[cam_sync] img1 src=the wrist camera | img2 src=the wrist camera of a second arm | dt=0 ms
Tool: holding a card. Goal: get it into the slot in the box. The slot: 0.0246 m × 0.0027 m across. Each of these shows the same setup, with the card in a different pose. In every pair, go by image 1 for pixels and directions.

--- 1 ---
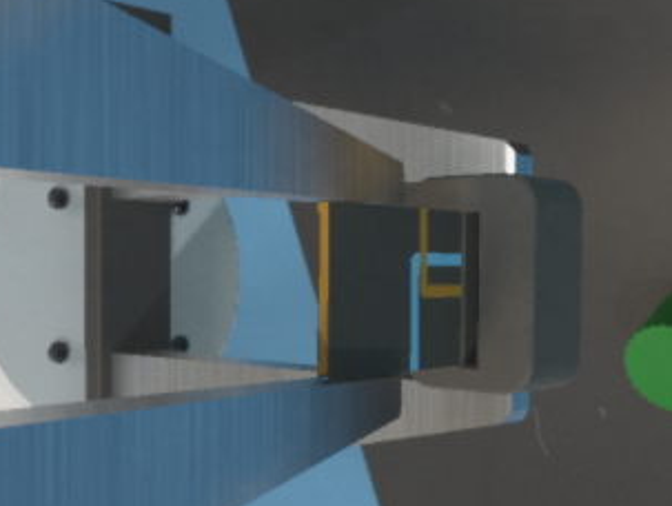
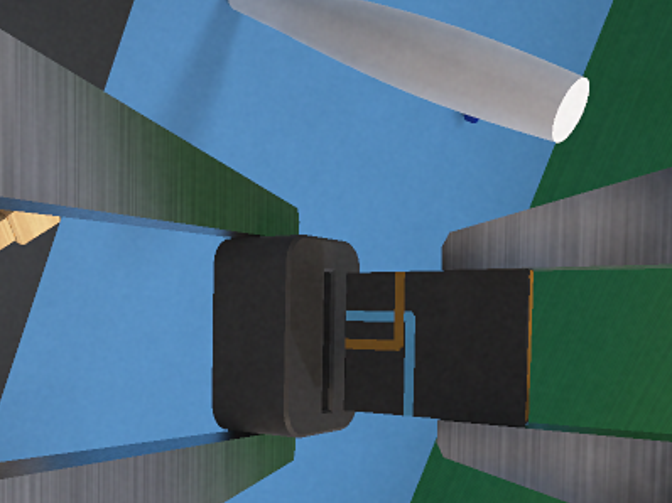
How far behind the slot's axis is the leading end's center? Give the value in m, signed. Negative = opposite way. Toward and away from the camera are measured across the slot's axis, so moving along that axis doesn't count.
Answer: 0.0000

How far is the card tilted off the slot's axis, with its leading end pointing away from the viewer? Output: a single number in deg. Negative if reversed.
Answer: 0

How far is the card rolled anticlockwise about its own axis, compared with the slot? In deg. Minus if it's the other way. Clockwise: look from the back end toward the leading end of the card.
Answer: 0

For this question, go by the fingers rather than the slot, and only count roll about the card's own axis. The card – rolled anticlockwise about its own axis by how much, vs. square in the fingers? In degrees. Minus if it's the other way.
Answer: 0

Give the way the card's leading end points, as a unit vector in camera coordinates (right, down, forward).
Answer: [0.62, -0.03, 0.78]

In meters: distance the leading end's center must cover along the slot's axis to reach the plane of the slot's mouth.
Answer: 0.0039 m

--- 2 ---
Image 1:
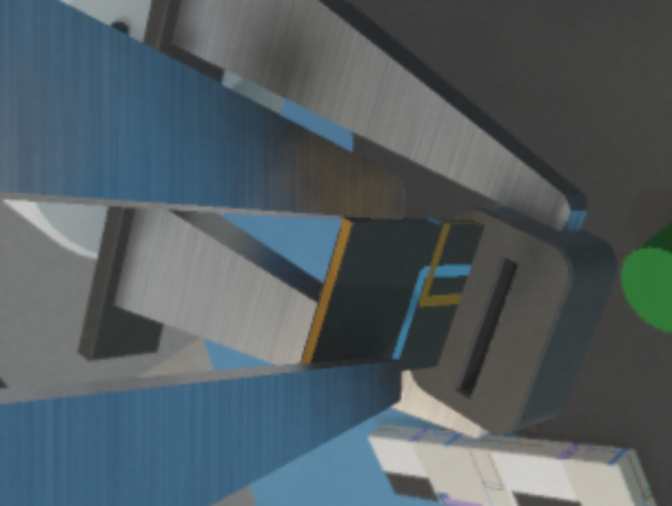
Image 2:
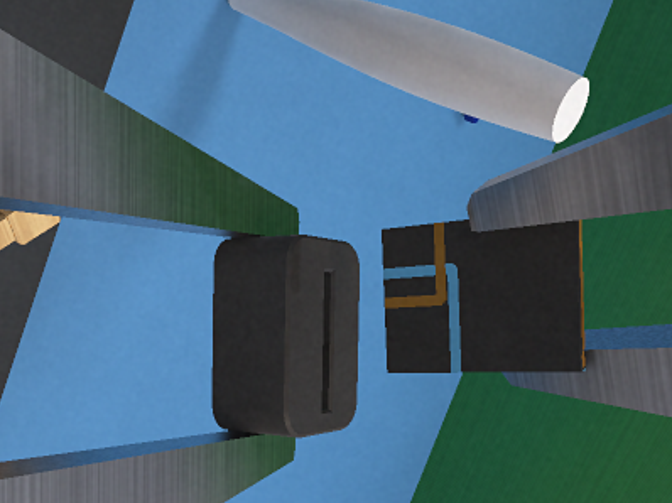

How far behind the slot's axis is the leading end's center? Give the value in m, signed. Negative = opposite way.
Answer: -0.0034

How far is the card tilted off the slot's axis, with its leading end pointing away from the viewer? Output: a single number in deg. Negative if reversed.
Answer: 1

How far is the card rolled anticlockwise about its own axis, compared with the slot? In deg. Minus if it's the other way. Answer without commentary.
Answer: 2

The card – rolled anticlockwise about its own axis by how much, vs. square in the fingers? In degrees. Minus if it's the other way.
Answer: -22

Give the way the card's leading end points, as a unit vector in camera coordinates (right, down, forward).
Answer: [0.63, -0.05, 0.78]

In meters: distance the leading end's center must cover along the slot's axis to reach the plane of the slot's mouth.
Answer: 0.0117 m

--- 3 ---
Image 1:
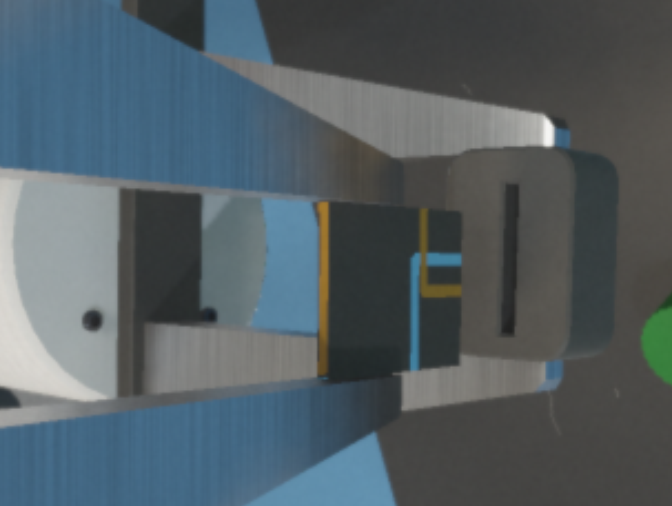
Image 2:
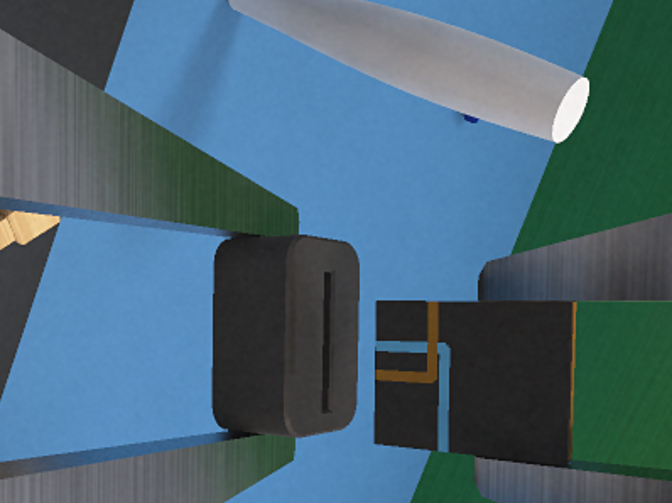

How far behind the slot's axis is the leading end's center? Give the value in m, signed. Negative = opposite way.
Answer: 0.0026

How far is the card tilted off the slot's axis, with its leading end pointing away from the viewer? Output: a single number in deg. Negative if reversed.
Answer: 0

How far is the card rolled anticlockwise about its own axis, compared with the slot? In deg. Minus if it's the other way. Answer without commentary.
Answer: 1

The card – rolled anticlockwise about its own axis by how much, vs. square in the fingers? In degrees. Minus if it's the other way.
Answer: 0

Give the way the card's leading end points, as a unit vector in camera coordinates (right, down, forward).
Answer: [0.62, -0.03, 0.78]

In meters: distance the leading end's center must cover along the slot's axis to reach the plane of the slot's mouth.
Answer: 0.0112 m
